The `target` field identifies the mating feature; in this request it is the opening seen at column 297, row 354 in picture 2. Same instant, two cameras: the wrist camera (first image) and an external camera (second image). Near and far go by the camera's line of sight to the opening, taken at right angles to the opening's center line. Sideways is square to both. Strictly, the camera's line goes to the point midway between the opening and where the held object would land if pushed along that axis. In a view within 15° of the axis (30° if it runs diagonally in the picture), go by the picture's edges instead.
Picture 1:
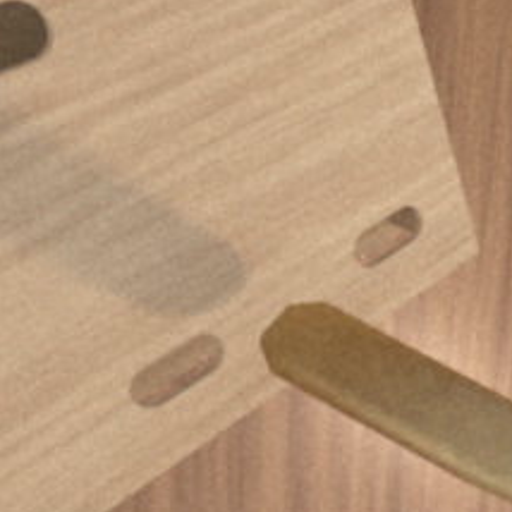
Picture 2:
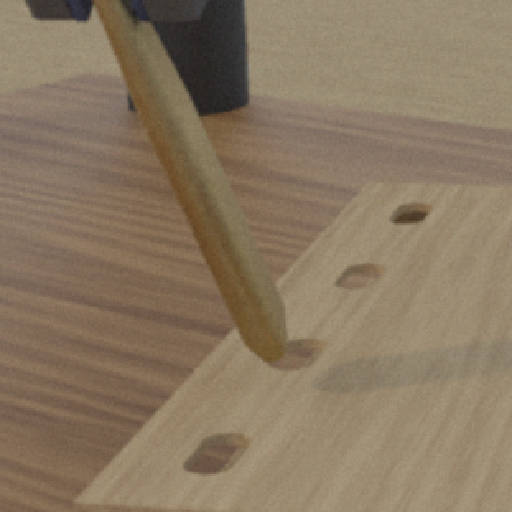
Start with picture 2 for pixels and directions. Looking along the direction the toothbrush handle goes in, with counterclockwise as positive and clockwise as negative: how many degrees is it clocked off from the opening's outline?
11.2°

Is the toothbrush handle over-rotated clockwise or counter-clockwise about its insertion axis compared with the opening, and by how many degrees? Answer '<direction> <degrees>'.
counter-clockwise 11.2
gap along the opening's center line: 0.006 m
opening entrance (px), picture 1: (178, 370)

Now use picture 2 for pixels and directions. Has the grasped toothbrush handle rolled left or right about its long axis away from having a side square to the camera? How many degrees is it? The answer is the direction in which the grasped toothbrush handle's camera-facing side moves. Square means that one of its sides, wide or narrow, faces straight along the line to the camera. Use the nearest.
left, 13.5°

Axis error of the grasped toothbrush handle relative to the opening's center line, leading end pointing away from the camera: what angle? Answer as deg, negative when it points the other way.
5.7

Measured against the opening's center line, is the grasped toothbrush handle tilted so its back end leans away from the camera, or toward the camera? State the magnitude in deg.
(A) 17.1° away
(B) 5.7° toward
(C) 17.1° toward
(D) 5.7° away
B
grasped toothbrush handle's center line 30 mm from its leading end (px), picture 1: (449, 419)
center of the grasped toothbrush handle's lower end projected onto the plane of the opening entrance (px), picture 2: (277, 386)
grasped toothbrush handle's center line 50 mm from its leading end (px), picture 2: (128, 29)
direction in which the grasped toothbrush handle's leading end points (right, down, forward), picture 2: [0.38, 0.86, 0.34]

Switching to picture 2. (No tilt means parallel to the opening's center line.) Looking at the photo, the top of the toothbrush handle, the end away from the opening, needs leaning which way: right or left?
right
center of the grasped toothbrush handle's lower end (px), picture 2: (276, 349)
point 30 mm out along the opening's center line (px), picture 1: (299, 453)
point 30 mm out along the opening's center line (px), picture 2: (288, 154)
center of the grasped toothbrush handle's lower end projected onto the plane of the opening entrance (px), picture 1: (257, 314)
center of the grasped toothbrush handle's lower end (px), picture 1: (278, 325)

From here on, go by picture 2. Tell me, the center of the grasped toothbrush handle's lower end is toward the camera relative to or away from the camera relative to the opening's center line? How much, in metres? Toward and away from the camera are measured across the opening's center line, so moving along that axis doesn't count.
toward, 0.013 m

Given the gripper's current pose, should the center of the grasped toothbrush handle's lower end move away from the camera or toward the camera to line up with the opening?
away
